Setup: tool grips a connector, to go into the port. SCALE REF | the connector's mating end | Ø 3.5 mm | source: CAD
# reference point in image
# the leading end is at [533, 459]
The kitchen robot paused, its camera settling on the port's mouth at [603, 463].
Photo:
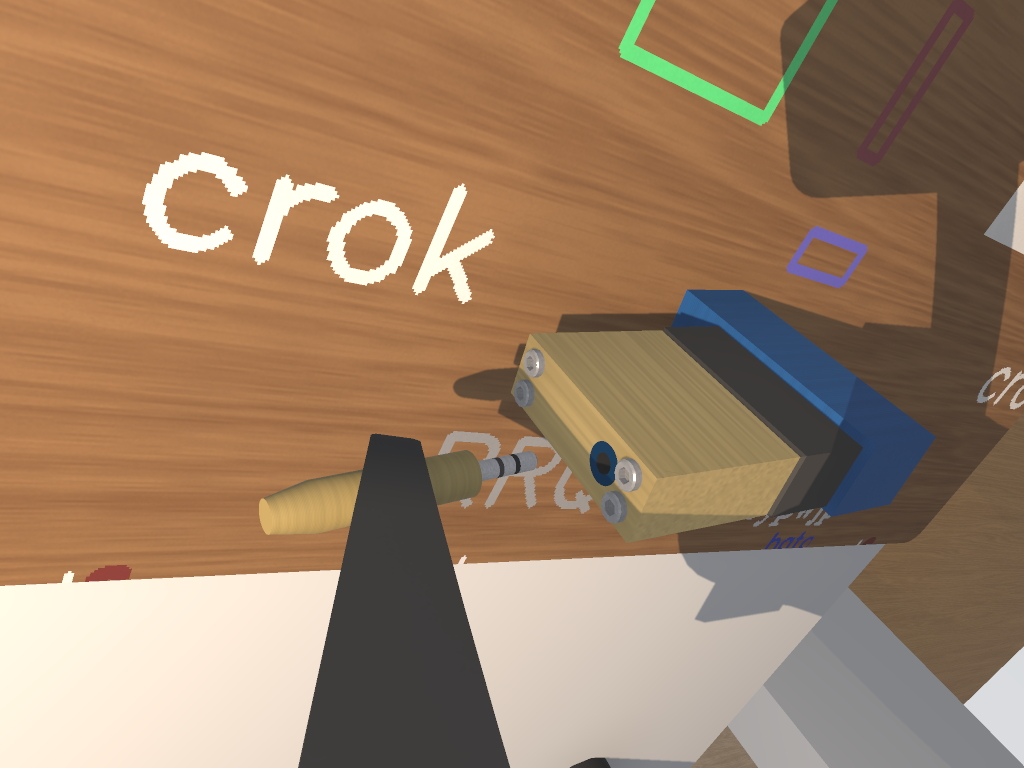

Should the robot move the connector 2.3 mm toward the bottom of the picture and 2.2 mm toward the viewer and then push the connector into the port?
Not yet. Tilt the connector's tail end 4° toward the top of the picture and 5° away from the viewer, pivoting on its leading end. Then make that move, and push it straight in.
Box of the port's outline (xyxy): [596, 452, 610, 475]
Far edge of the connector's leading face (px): [529, 460]
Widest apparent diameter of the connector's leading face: 14 px
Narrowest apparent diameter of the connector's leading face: 8 px
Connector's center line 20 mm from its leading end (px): [438, 480]
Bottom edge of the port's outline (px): [605, 475]
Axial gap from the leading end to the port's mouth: 13.8 mm
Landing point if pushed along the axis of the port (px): [594, 452]
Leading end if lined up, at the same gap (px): [541, 471]
